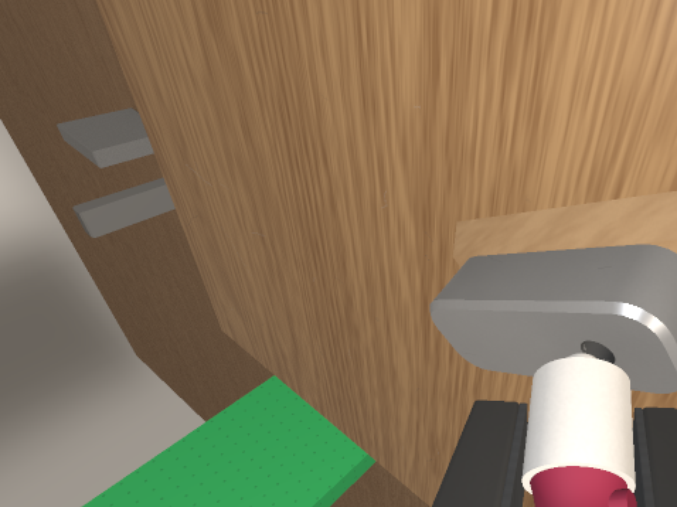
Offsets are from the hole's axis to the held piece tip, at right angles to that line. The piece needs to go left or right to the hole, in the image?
Right
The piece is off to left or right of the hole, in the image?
Left
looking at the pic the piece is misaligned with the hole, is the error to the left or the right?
to the left
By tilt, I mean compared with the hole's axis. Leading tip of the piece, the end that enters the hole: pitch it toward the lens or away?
Toward the lens
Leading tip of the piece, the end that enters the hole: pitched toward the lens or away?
Away
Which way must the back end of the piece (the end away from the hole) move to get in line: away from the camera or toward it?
Away from the camera
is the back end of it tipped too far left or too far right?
right
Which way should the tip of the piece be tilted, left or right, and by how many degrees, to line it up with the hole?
Right, 22 degrees
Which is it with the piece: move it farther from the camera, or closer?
Move it farther from the camera, 6.3 mm.
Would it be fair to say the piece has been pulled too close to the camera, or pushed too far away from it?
pulled
